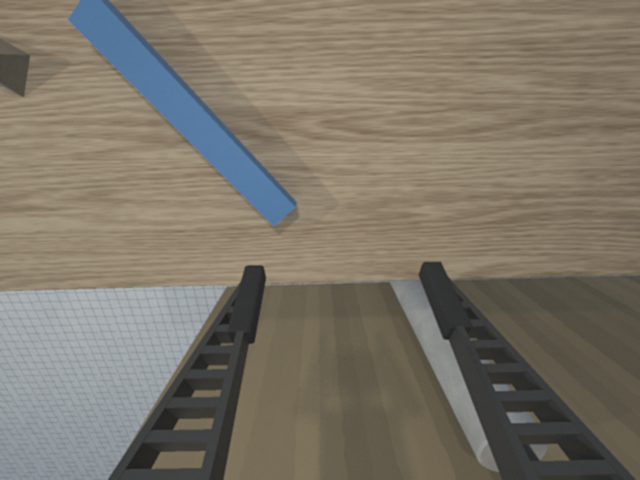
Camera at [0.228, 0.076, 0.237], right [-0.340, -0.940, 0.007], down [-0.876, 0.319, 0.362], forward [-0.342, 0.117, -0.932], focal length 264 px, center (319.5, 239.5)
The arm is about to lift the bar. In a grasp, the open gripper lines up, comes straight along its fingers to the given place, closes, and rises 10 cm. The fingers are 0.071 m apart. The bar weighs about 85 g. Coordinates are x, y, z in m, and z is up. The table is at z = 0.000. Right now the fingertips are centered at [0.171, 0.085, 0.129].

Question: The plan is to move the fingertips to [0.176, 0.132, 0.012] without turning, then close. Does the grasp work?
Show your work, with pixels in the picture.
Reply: Open fingertips: [239, 221] and [319, 219]
Their height above the table: 0.012 m
Way in: clear.
The fingers overlap it by 0.008 m from their tips.
They meet a corner or a slope.
That's too steep for friction to hold.
Answer: No.
